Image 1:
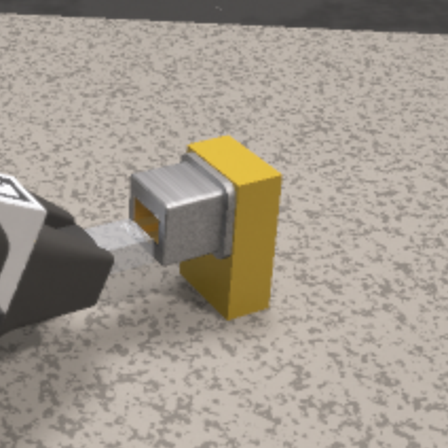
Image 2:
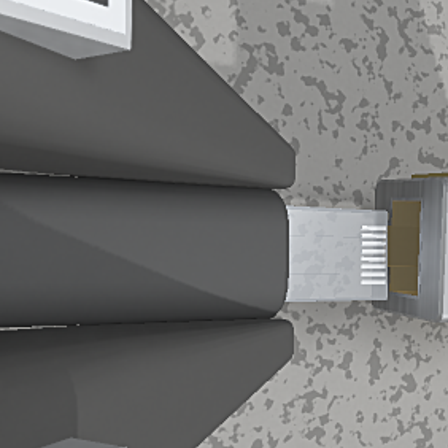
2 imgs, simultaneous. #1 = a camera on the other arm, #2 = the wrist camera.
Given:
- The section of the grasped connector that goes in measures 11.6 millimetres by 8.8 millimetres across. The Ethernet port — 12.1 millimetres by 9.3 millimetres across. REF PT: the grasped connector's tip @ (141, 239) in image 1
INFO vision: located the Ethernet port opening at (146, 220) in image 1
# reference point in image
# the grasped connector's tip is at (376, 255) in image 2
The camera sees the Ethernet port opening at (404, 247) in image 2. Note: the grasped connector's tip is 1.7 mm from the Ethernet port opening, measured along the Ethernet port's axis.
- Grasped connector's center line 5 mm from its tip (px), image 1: (124, 244)
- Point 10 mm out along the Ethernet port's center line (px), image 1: (110, 229)
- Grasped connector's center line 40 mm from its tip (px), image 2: (43, 250)
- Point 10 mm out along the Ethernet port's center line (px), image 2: (335, 246)
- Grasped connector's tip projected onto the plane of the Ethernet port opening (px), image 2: (387, 255)
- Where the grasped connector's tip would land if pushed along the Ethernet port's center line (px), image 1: (148, 238)
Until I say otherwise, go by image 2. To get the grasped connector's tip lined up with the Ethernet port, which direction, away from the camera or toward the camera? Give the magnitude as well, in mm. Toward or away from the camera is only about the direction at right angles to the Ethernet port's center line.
Toward, 4.5 mm
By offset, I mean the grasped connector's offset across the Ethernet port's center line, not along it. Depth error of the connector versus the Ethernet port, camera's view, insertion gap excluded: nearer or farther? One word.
farther
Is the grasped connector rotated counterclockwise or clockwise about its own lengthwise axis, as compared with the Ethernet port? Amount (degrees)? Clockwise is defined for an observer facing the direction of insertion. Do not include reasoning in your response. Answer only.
Counterclockwise, 2.9°
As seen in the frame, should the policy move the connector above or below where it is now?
Above
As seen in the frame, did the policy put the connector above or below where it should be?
Below
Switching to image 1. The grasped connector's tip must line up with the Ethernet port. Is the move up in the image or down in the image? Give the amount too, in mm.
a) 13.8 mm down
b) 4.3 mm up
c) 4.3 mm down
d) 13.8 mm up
b
